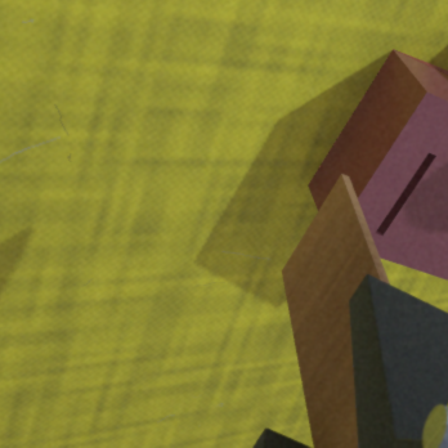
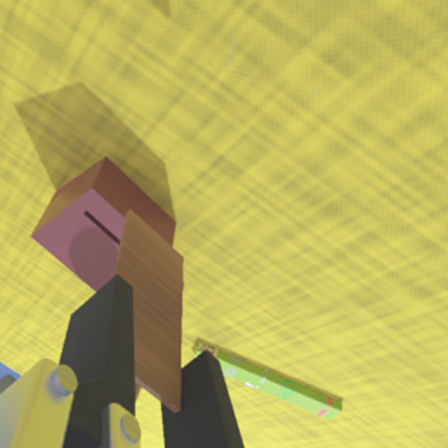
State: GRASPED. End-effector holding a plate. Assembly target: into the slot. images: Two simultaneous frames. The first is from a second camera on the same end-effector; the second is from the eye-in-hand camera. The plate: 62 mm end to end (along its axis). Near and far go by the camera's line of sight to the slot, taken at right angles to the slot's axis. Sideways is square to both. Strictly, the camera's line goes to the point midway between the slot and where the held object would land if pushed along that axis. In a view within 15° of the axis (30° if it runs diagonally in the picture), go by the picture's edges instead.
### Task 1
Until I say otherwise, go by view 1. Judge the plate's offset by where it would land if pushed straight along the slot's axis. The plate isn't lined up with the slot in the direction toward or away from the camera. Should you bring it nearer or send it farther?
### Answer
Farther
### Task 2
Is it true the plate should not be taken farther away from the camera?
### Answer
No
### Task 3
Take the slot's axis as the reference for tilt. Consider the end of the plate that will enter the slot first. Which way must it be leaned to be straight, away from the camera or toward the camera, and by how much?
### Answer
Toward the camera, 4°
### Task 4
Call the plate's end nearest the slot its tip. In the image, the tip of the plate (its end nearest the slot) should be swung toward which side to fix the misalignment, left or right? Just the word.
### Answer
left
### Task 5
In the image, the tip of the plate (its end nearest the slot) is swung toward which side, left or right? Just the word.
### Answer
right
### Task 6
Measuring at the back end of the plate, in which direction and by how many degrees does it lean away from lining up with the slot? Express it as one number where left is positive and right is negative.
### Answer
+3°
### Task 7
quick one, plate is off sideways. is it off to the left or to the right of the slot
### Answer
to the left
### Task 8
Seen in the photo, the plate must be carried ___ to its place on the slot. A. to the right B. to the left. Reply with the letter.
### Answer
A
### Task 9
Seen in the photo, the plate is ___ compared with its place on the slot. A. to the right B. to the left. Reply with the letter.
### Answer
B
